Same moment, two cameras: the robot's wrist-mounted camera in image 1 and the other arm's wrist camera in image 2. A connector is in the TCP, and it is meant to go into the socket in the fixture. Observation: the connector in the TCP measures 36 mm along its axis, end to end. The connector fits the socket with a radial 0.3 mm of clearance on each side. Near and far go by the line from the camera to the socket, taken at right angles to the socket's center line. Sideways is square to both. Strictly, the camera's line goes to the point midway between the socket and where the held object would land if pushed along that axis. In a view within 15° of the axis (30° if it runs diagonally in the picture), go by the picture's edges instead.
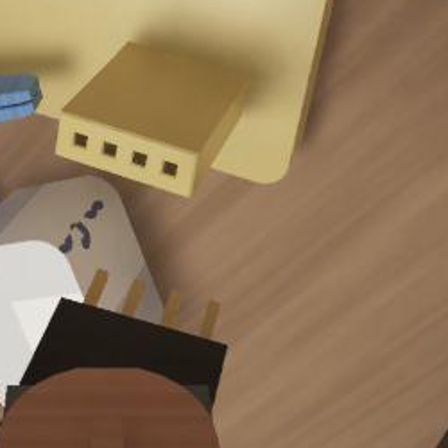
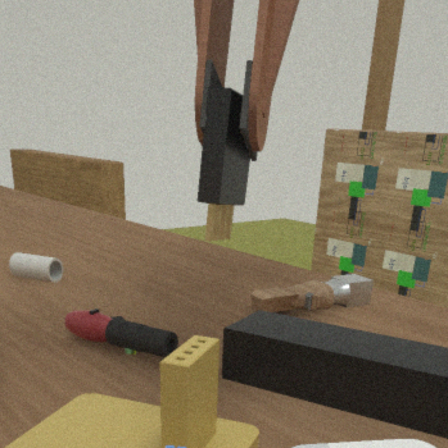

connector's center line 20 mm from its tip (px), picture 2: x=226, y=162

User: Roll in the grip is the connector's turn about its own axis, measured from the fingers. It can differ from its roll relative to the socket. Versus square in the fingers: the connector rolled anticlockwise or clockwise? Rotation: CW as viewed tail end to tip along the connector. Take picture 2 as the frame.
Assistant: clockwise
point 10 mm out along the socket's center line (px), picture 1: x=100, y=184

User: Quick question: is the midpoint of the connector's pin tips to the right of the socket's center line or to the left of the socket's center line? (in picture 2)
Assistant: right
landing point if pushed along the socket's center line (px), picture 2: x=215, y=333

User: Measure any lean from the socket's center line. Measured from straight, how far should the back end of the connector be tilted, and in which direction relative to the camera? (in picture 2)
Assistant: 5.0°, toward the camera

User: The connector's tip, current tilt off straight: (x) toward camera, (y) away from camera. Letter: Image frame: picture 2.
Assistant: x

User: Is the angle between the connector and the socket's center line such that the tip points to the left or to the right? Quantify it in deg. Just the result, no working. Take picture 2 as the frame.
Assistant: 4.7° left
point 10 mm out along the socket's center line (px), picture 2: x=191, y=314

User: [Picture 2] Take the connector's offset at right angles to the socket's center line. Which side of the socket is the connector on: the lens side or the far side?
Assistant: the far side

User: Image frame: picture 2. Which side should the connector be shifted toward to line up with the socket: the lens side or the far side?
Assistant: the lens side
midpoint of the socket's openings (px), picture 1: x=124, y=155
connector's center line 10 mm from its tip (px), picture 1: x=139, y=340
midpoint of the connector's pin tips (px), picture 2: x=218, y=239
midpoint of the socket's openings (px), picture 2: x=191, y=349
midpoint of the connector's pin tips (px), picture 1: x=157, y=290
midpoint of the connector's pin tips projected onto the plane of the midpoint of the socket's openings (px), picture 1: x=215, y=191
